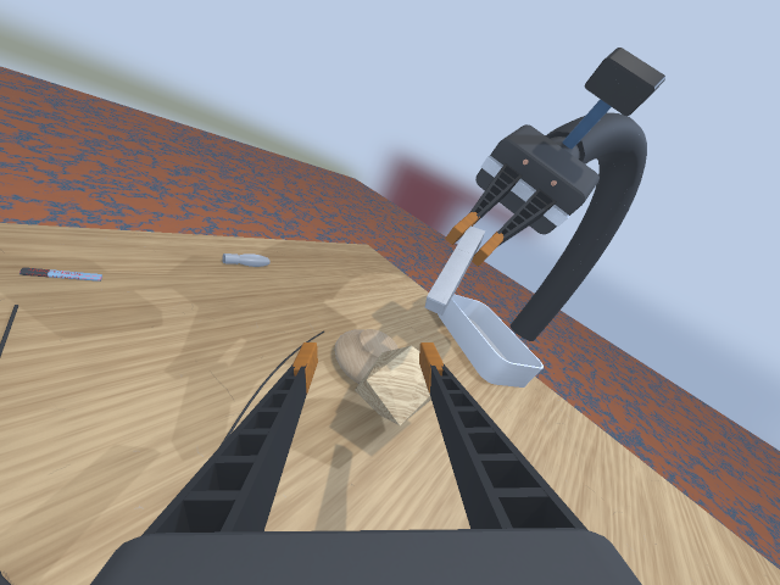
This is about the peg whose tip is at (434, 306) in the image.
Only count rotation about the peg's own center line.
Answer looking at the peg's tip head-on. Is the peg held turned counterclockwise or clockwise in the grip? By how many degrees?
Counterclockwise, 17°
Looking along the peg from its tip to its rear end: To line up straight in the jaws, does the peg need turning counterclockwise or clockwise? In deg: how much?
Clockwise, 17°
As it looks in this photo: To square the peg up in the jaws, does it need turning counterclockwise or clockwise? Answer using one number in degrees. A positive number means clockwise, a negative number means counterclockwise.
17
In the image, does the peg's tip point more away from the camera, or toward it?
Toward
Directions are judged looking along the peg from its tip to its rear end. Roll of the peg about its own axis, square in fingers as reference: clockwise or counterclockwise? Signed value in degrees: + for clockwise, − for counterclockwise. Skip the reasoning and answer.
-17
